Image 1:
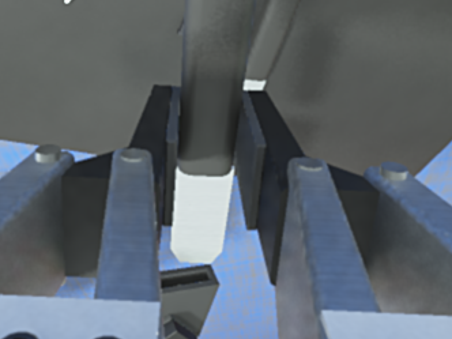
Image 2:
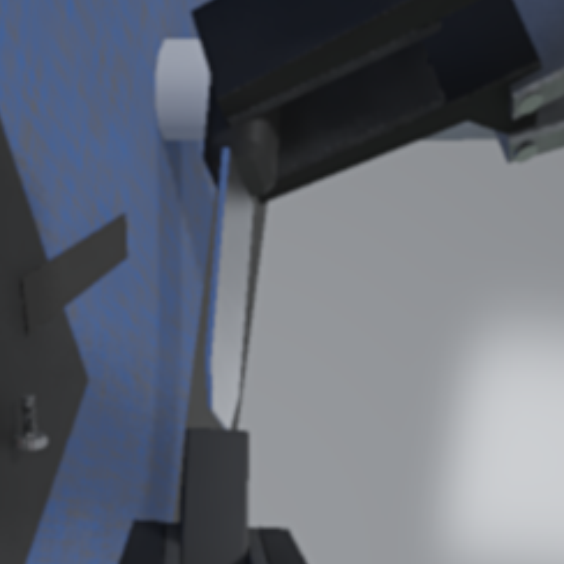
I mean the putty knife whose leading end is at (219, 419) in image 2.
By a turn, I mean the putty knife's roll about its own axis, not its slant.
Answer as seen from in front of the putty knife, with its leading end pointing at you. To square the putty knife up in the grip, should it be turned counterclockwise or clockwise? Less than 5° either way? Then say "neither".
neither
